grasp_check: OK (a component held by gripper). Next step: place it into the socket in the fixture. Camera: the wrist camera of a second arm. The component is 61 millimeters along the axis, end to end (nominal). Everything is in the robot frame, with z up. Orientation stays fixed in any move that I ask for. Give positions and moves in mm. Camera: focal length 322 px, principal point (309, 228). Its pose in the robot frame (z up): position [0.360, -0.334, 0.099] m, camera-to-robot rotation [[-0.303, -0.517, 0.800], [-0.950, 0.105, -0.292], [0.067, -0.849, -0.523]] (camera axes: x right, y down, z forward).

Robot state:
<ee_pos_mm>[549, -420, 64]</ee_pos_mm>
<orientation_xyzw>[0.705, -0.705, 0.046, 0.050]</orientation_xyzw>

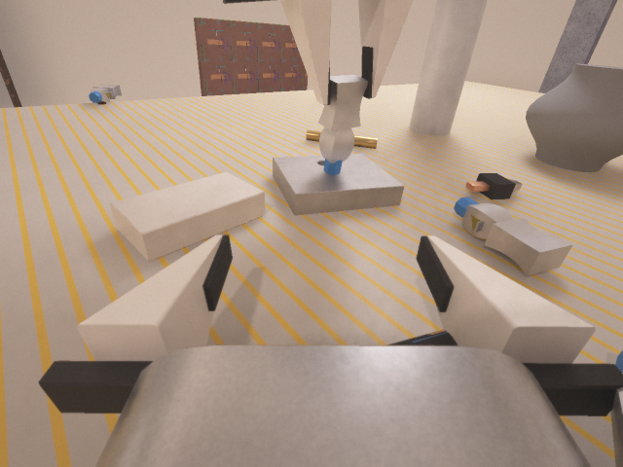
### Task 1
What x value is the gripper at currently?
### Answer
549 mm

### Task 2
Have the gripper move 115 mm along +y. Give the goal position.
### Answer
[549, -305, 64]
